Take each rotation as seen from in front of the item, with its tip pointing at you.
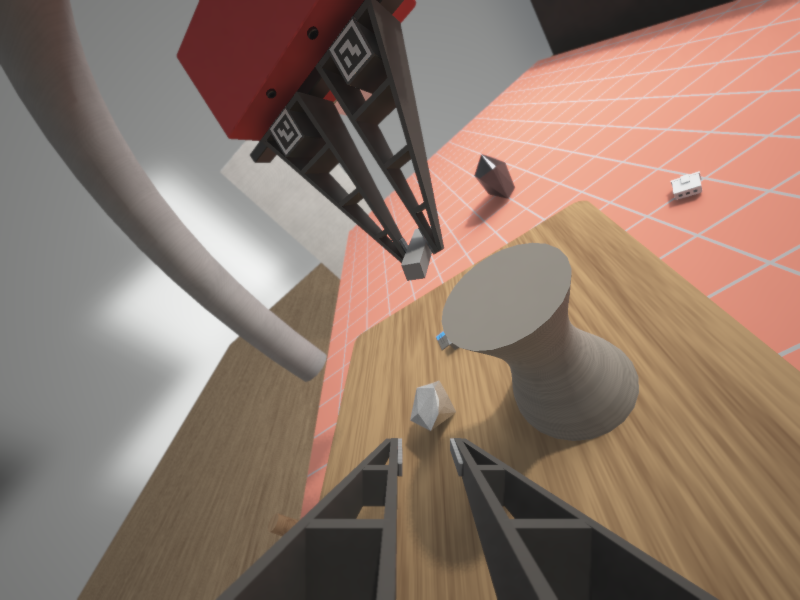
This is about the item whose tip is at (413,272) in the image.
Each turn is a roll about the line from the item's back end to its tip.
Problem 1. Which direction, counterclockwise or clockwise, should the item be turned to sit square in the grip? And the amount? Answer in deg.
counterclockwise, 21 degrees
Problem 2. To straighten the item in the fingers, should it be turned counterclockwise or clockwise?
counterclockwise
